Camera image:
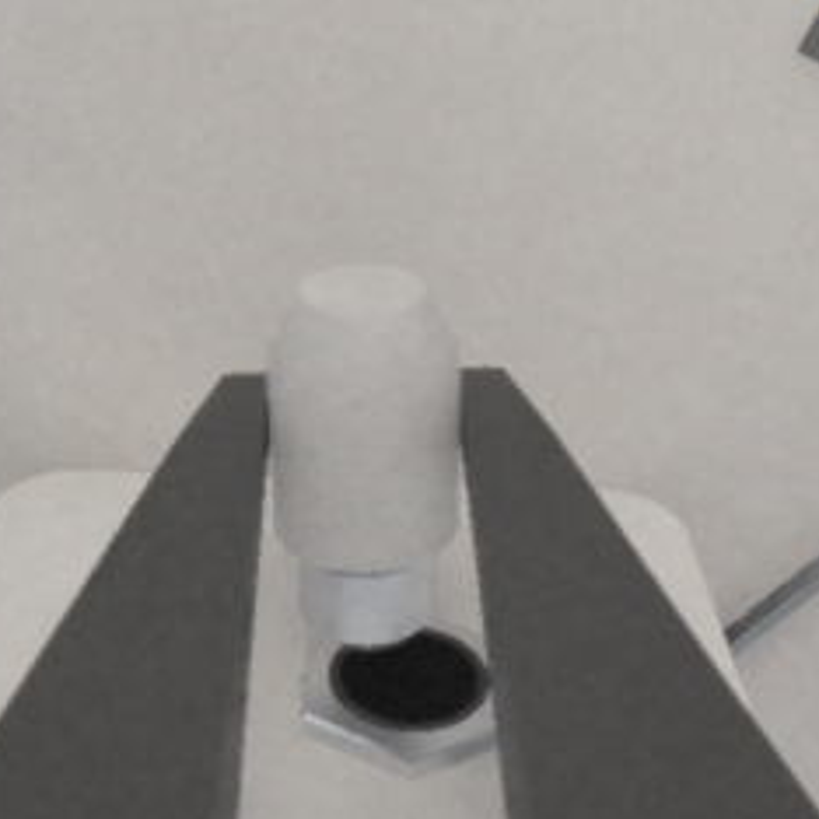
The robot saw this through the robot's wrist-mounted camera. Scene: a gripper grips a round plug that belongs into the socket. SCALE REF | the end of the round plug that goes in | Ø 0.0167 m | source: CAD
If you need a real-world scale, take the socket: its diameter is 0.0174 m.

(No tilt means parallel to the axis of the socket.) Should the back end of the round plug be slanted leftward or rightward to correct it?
It should be slanted rightward.
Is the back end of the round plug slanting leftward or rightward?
It slants leftward.
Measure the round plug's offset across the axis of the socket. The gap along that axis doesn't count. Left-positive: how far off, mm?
5.4 mm
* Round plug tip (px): (368, 619)
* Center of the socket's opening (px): (408, 676)
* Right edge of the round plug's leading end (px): (415, 620)
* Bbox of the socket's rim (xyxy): [339, 632, 478, 723]
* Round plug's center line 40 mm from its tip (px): (362, 319)
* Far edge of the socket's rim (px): (410, 632)
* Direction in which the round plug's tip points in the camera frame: [0.01, 0.97, 0.25]
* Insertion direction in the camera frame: [-0.06, 0.97, 0.25]
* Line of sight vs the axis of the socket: 53 deg
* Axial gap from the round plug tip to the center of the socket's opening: 7.7 mm
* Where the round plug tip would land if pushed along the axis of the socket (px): (365, 673)
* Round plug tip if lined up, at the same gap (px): (412, 622)
